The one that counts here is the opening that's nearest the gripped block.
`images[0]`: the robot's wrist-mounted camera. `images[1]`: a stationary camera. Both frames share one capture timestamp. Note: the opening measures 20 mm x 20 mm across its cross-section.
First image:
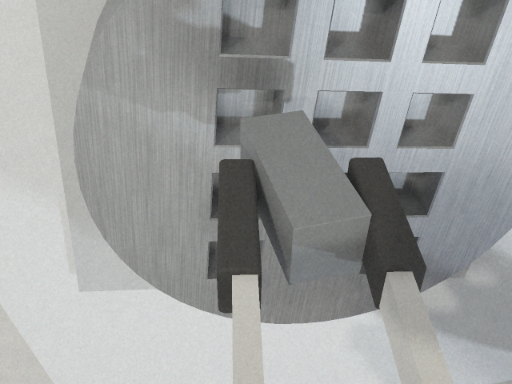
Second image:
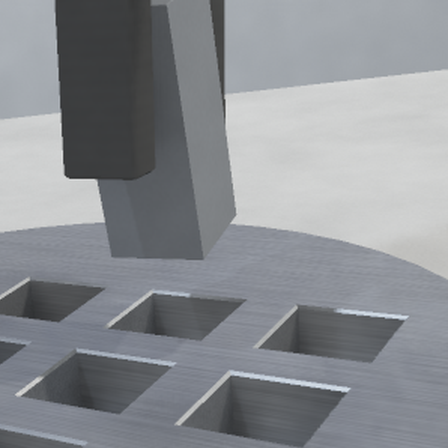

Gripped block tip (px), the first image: (270, 141)
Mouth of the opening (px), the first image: (248, 119)
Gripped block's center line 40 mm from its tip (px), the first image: (320, 235)
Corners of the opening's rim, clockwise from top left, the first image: (218, 89), (284, 91), (276, 146), (215, 146)
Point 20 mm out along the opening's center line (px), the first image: (257, 155)
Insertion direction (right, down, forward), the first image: [-0.13, -0.61, 0.78]
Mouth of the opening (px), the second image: (175, 313)
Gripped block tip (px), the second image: (174, 236)
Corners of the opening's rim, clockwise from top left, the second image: (105, 327), (153, 290), (243, 300), (199, 339)
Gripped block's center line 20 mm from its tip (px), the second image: (158, 136)
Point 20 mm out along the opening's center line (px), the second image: (167, 216)
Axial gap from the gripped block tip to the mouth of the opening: 17.5 mm
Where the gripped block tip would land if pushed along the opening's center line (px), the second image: (181, 322)
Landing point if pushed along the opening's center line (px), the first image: (262, 110)

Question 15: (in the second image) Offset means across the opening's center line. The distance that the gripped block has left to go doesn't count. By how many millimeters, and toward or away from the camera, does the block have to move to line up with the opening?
4.9 mm away from the camera.

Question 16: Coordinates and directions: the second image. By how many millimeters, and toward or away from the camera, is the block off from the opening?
4.9 mm toward the camera.

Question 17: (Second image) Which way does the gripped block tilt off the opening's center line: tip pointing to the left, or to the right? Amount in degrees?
Right, 4.3°

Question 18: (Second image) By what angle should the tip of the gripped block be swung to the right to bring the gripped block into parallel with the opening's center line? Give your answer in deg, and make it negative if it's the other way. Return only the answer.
-4.3

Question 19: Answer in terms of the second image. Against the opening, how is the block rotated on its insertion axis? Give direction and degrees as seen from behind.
Anticlockwise 4.7°

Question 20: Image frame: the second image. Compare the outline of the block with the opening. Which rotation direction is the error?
Counterclockwise

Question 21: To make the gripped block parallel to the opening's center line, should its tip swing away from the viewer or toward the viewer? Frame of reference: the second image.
Toward

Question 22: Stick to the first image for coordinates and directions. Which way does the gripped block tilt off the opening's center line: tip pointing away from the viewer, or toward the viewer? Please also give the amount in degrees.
Toward, 3.1°

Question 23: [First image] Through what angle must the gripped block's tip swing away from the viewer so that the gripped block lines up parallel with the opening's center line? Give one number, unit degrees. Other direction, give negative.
+3.1
